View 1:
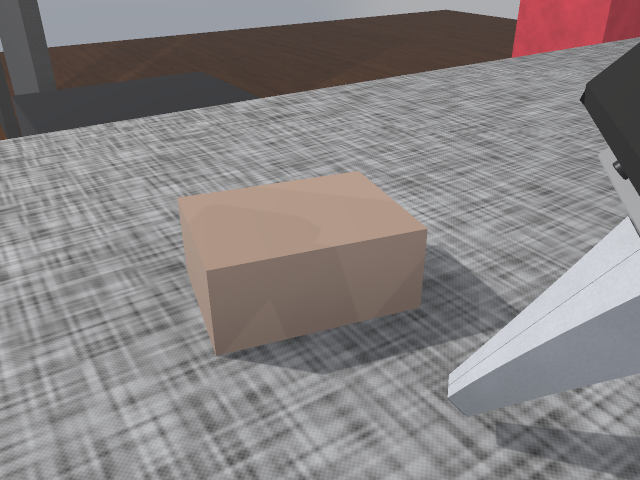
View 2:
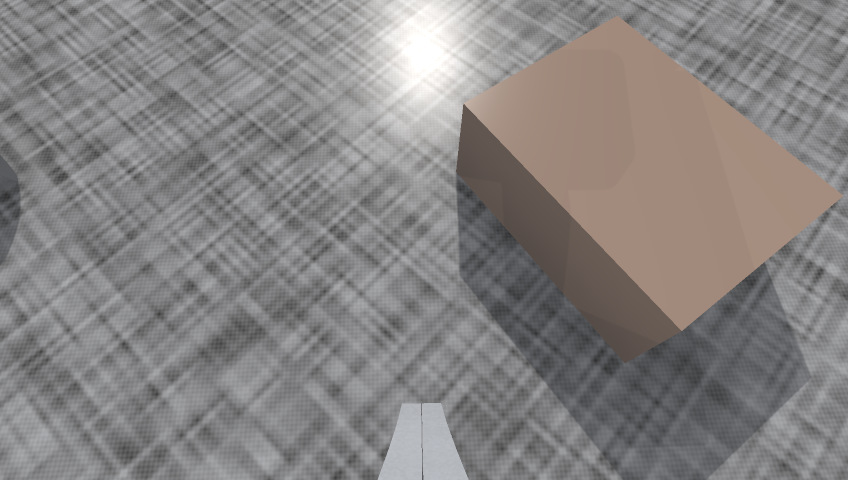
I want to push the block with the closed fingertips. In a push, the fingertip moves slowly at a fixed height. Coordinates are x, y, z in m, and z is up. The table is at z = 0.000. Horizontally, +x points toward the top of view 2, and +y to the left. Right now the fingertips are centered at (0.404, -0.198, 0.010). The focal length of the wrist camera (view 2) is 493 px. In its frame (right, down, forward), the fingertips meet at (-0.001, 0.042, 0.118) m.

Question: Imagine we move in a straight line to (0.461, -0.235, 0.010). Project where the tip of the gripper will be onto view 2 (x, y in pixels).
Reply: (550, 205)

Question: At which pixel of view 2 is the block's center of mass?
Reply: (621, 182)

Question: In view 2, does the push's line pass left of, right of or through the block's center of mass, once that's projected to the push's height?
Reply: Left of it

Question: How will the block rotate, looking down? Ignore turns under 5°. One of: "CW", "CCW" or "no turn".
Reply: CW
